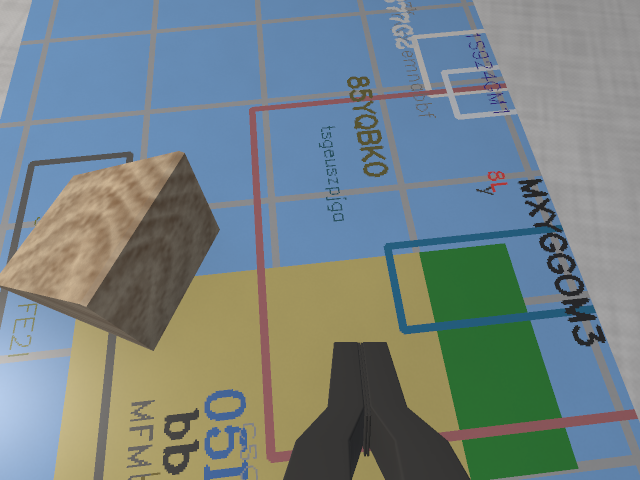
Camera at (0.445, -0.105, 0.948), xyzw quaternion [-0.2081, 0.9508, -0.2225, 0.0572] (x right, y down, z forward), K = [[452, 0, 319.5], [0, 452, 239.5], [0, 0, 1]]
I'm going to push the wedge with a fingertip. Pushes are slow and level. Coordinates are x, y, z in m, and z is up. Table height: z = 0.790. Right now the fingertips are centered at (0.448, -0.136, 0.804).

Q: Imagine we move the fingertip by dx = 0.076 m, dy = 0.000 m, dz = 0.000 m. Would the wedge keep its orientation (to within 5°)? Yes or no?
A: Yes
